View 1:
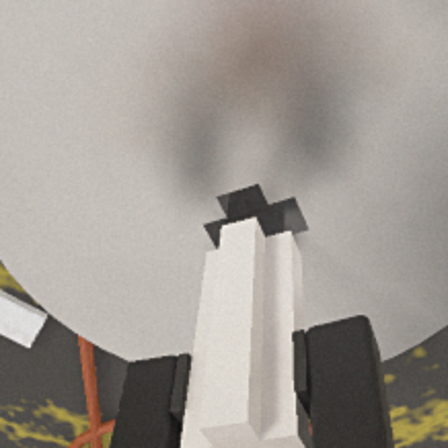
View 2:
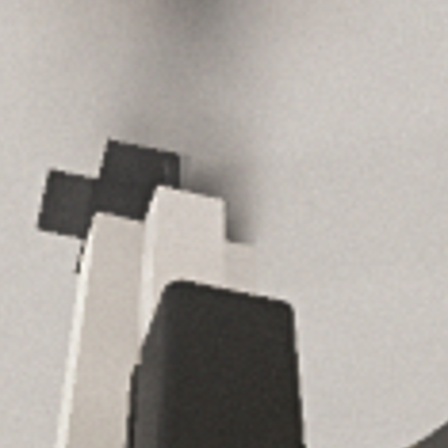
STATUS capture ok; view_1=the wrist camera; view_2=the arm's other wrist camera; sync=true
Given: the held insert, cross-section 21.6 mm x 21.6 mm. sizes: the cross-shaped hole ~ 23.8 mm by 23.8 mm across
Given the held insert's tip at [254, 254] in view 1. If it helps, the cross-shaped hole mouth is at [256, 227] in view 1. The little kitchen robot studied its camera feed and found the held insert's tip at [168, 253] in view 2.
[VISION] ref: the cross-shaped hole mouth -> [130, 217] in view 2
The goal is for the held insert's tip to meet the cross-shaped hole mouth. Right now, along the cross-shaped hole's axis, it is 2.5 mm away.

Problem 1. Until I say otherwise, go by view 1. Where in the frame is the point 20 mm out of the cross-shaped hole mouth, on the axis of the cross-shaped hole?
[253, 283]
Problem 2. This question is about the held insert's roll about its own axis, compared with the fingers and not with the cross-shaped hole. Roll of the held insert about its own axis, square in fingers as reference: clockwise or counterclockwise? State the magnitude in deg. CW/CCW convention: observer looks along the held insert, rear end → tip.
0°
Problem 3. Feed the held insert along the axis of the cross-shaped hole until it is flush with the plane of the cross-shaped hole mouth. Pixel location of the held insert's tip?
[254, 247]
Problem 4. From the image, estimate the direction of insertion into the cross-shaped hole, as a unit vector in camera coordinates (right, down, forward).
[0.02, -0.46, 0.89]
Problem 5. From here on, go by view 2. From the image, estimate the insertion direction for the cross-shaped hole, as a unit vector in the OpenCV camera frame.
[0.02, -0.46, 0.89]
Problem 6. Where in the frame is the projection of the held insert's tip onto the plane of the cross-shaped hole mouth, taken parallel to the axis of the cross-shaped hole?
[168, 241]
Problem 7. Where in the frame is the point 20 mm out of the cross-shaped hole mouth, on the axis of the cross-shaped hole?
[120, 322]
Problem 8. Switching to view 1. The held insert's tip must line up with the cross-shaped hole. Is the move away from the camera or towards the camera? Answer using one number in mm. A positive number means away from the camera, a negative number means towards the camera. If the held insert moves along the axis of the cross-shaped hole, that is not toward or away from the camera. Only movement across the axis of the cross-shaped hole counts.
-6.5
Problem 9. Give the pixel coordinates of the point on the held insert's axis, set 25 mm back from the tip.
[250, 329]
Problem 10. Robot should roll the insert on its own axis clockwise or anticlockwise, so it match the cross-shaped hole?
anticlockwise
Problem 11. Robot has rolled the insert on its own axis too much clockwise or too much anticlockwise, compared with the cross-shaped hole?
clockwise
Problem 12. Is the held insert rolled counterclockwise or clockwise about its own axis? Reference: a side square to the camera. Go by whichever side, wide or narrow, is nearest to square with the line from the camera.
Counterclockwise
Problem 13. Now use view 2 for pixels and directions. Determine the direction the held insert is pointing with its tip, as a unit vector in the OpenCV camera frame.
[0.02, -0.46, 0.89]
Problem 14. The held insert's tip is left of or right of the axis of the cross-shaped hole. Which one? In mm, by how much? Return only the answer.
5.4 mm right
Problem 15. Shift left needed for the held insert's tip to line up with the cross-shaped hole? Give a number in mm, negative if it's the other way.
5.4
